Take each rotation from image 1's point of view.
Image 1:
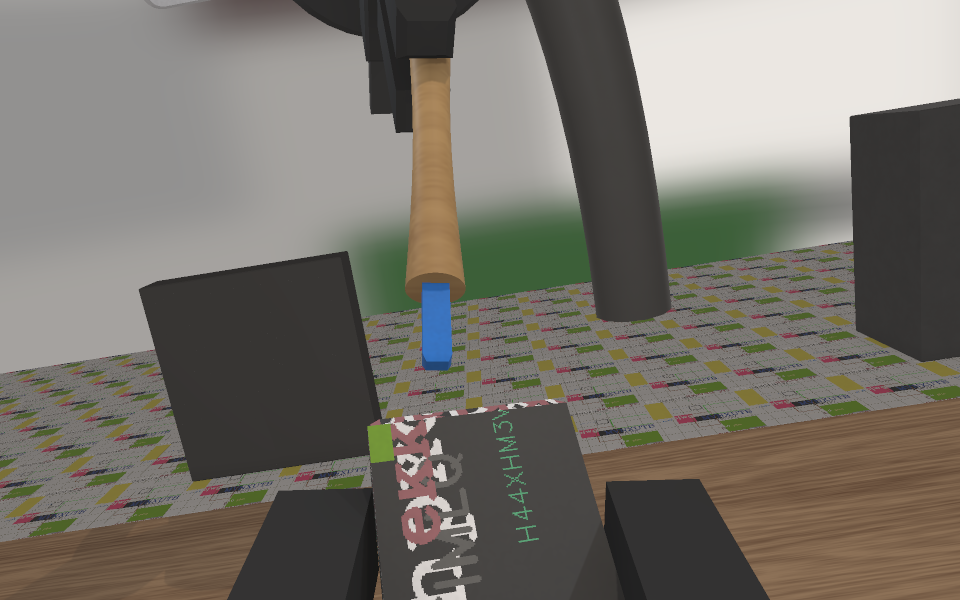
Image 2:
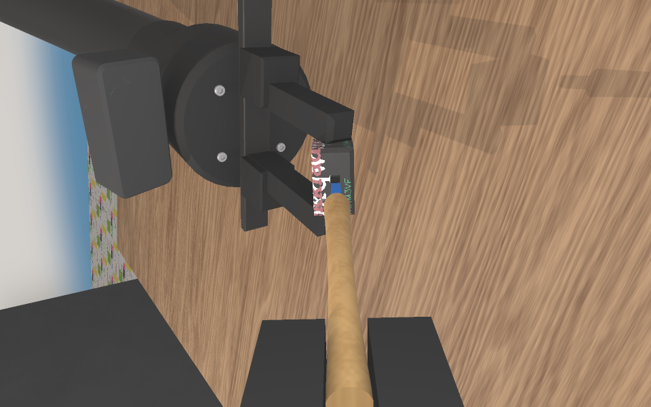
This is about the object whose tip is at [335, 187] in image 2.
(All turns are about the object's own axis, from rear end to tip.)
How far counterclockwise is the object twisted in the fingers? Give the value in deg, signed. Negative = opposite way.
0

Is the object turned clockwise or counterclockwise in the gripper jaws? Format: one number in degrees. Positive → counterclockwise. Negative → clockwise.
0
